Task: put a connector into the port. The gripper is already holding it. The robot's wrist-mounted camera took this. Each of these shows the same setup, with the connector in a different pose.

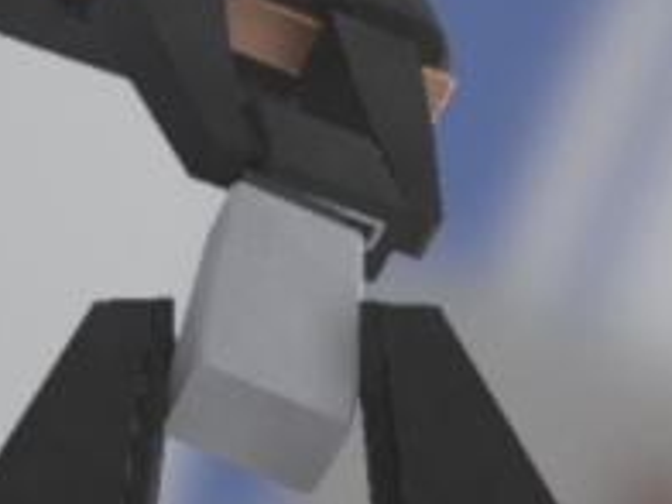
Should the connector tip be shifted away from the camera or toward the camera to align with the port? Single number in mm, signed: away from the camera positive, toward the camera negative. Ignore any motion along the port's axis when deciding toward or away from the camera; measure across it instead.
9.4
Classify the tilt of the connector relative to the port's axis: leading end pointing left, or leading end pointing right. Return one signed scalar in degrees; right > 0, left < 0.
12
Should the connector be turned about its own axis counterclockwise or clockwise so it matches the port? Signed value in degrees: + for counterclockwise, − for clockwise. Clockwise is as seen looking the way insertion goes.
-1
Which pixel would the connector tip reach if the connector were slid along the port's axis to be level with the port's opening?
(280, 176)

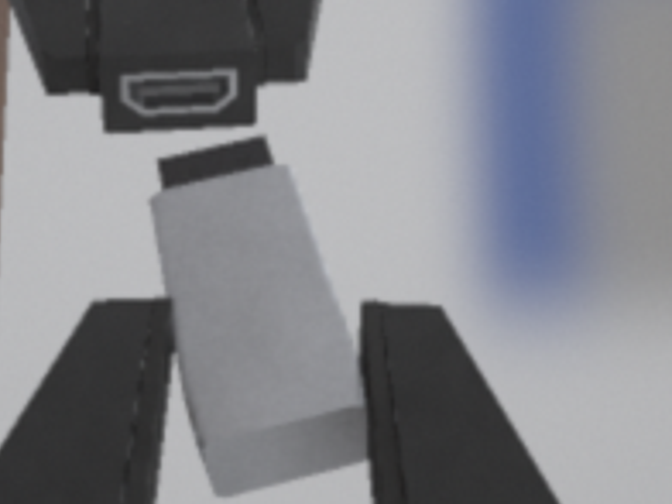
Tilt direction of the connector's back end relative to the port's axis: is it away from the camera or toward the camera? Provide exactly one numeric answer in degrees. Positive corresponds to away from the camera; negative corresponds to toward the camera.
7
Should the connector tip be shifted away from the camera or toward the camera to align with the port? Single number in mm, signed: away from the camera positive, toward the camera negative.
-0.5
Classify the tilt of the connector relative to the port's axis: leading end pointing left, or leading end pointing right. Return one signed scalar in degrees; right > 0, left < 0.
-5
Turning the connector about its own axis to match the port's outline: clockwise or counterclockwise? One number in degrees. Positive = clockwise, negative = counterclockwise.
8
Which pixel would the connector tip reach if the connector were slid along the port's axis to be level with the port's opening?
(204, 93)

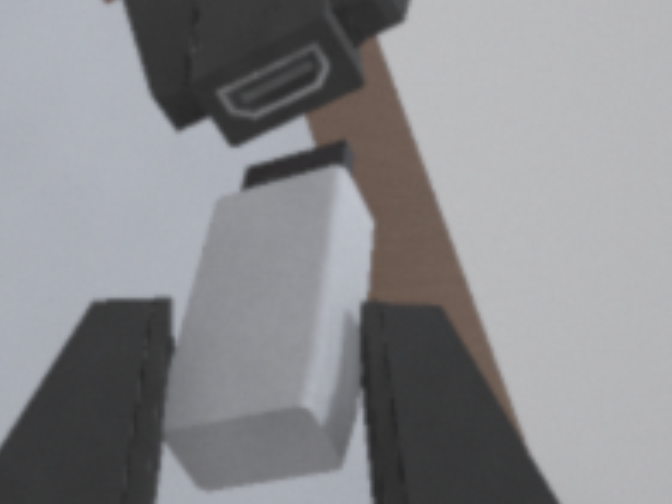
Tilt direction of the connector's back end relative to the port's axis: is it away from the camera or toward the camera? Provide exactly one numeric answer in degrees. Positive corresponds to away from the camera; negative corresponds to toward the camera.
4
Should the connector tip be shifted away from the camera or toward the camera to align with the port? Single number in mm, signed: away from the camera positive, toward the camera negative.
-2.5
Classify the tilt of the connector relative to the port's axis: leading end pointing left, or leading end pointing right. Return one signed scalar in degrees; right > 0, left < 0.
8
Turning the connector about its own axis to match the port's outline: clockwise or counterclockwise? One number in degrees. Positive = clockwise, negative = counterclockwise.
-5
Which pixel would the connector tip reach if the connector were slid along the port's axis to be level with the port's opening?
(300, 99)
